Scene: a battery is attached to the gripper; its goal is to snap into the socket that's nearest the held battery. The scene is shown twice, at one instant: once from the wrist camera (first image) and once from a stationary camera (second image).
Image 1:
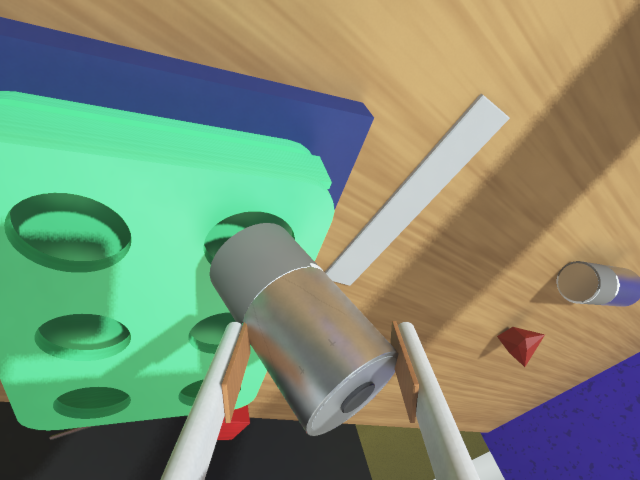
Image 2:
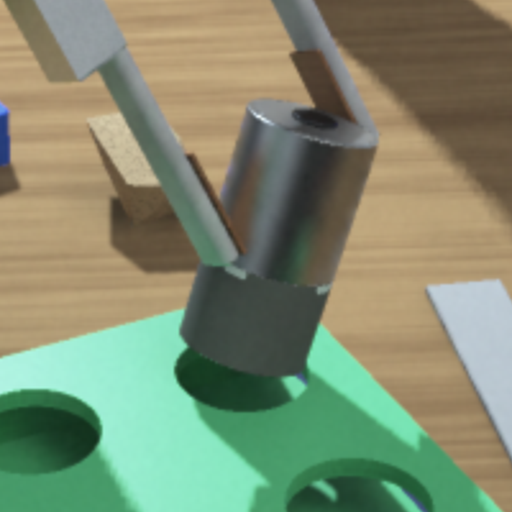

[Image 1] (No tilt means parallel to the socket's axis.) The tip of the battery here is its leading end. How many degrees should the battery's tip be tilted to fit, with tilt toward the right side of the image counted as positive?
20.8°
